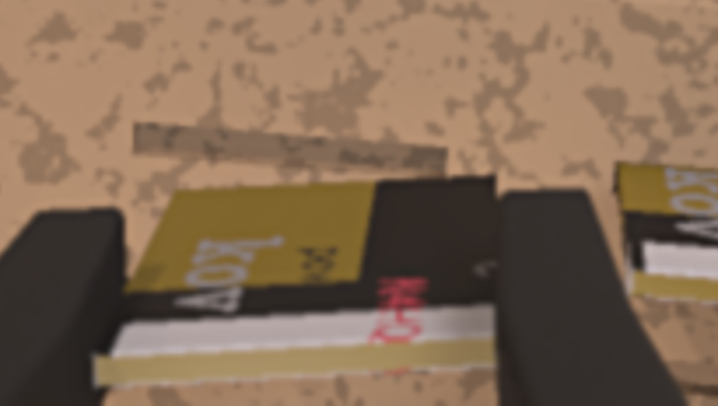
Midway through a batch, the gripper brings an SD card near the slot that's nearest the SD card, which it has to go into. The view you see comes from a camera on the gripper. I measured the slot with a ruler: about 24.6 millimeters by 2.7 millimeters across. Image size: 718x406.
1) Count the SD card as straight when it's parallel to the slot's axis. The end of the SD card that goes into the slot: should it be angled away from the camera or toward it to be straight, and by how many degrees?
Toward the camera, 5°
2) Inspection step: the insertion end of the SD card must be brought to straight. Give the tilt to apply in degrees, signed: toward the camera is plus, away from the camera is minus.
5°
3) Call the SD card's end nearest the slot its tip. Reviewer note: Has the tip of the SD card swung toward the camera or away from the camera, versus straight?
The tip has swung 5° away from the camera.
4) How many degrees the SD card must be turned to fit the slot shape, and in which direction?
7° clockwise
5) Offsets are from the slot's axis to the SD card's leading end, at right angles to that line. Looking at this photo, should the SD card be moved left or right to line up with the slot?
It should be moved left.
